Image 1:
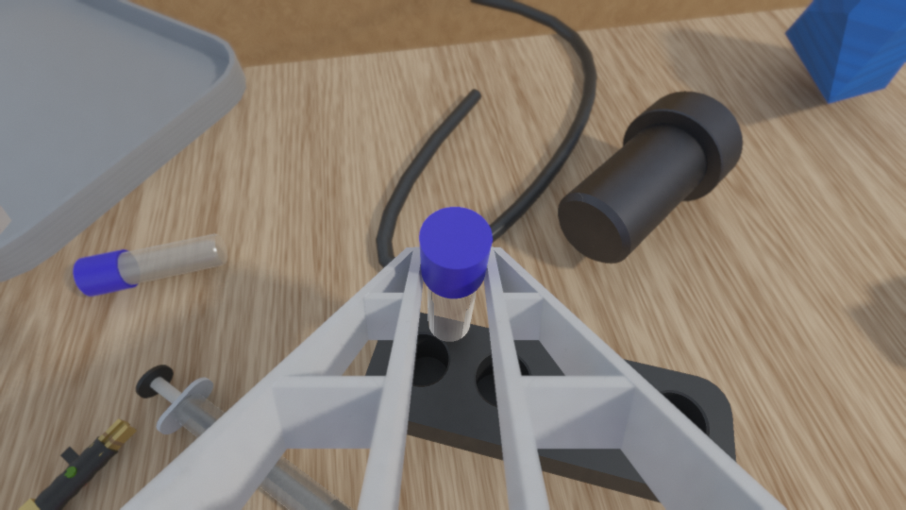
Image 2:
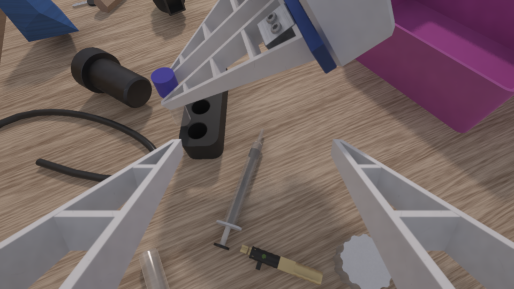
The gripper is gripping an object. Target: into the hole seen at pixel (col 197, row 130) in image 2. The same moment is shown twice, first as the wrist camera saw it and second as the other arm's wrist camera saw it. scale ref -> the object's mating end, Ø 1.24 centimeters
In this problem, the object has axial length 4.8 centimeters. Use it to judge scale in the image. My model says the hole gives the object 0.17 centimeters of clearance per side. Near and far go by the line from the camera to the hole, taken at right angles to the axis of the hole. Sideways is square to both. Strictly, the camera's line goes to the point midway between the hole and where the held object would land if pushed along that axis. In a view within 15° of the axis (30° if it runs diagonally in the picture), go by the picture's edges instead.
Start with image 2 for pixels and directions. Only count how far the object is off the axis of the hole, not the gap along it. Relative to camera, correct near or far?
Near
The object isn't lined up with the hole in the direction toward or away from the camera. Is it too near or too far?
Too far
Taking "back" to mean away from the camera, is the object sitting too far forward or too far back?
too far back
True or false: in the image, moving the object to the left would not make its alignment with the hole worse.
False
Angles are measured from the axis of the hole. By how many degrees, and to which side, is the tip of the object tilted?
3° to the left
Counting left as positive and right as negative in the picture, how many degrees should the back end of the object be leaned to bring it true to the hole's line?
3°
